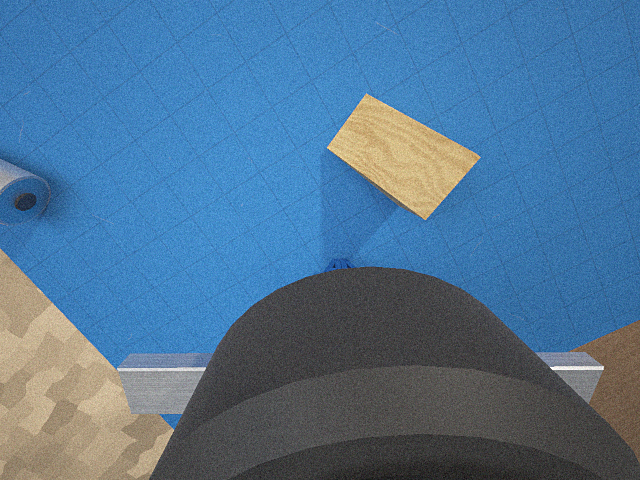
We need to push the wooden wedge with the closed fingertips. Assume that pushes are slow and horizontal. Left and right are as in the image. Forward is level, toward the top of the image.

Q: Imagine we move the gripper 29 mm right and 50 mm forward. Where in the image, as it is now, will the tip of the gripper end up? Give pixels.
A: (402, 169)

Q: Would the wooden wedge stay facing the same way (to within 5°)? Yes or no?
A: No

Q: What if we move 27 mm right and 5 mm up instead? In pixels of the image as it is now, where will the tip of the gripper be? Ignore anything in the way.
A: (394, 271)

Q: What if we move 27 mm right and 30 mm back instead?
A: (386, 318)
